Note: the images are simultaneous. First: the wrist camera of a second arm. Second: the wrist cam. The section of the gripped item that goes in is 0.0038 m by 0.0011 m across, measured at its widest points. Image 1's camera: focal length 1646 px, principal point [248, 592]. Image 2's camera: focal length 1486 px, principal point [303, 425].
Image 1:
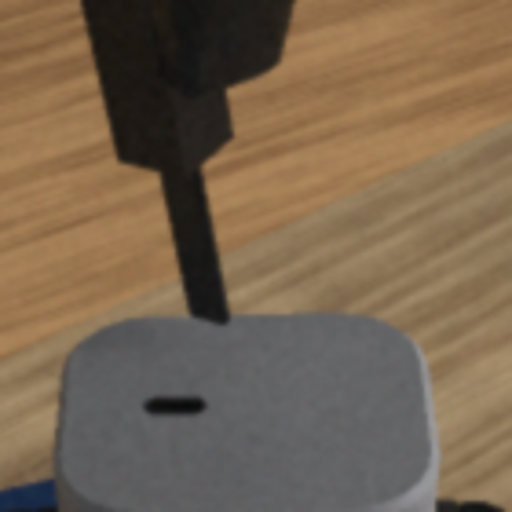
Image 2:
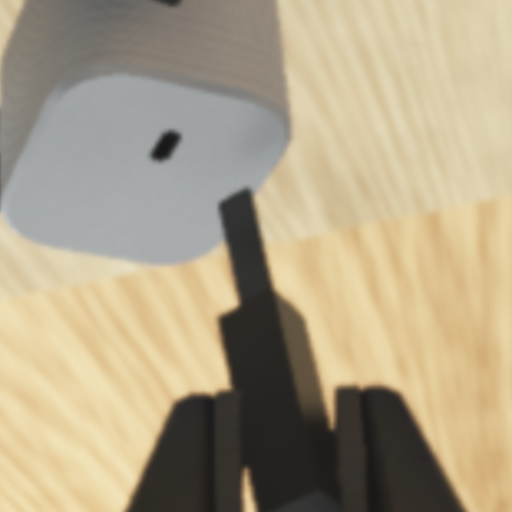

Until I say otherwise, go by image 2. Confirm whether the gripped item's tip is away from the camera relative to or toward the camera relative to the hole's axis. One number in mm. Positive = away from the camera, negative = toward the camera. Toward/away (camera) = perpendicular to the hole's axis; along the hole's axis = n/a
+5.7

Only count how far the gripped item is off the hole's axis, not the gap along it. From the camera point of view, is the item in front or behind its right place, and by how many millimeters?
Behind, 5.7 mm

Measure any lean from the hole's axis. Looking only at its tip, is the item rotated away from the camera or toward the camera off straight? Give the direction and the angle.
Away from the camera, 6.2°

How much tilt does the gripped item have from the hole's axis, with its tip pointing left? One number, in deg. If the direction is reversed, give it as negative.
+5.1

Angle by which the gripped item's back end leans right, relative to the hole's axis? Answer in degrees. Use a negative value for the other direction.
+5.1

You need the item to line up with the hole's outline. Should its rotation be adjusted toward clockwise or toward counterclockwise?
It should be adjusted toward counterclockwise.

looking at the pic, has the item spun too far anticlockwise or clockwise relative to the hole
clockwise

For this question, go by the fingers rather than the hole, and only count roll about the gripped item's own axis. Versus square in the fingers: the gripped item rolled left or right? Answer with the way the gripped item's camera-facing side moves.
Left
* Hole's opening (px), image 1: [174, 405]
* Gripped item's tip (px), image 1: [209, 317]
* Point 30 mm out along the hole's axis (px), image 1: [151, 28]
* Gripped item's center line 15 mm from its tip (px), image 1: [174, 142]
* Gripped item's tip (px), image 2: [234, 197]
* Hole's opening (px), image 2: [165, 146]
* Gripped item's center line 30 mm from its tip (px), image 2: [292, 462]
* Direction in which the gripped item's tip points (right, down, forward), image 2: [-0.19, -0.82, 0.55]
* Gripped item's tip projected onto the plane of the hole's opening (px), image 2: [233, 179]
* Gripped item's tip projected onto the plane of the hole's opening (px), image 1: [210, 338]
